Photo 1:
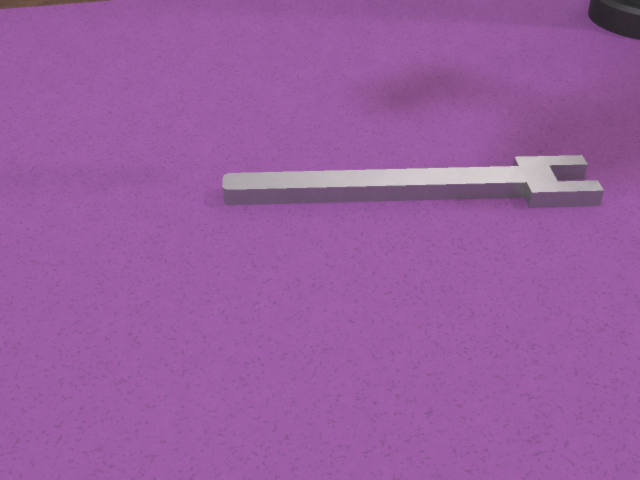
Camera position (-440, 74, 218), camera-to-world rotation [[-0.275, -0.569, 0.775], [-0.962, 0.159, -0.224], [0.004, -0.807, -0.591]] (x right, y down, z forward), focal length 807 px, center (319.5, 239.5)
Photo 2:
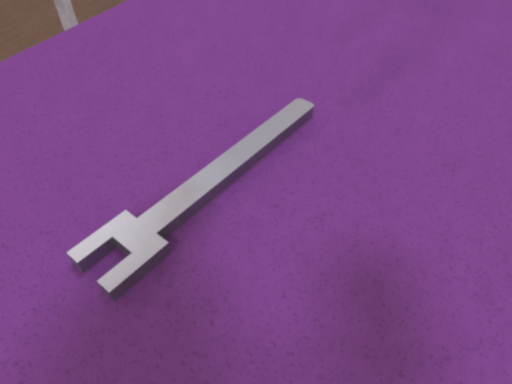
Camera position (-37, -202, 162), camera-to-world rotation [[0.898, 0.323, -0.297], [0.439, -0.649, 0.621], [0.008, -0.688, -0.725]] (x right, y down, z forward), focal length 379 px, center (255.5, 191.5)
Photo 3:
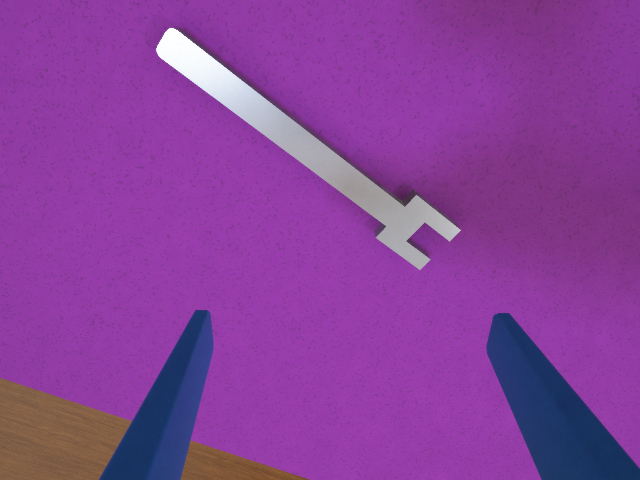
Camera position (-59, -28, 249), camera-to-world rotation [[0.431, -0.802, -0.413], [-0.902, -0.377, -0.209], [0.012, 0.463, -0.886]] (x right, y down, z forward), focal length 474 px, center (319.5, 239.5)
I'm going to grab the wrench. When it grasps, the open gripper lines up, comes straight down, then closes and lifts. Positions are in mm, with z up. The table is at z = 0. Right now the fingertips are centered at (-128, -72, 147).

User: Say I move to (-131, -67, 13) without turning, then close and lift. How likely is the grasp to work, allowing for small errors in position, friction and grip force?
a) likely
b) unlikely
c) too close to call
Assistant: b
